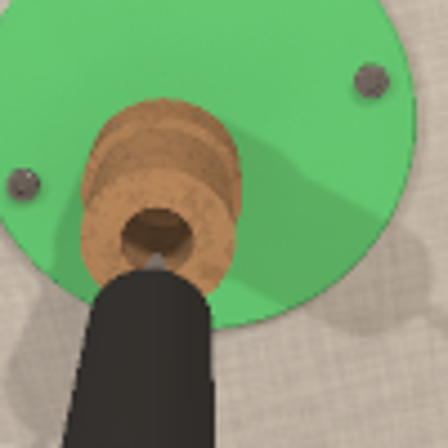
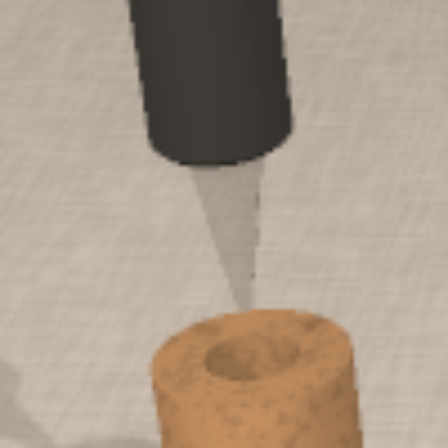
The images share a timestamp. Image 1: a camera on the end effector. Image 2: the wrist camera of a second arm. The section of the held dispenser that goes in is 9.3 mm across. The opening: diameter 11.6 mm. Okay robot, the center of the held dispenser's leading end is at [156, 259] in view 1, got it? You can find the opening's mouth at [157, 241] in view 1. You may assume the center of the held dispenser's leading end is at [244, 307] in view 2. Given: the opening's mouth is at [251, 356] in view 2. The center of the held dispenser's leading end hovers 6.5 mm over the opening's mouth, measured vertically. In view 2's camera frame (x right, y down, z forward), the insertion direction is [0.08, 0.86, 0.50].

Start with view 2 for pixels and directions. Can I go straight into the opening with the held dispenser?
Yes. It's lined up and straight, so push it straight in.
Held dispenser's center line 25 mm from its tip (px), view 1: [149, 333]
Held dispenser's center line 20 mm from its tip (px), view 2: [223, 151]
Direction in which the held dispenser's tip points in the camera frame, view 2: [0.08, 0.86, 0.50]
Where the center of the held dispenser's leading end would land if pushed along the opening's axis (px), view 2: [251, 355]
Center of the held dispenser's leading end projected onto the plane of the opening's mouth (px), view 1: [158, 243]
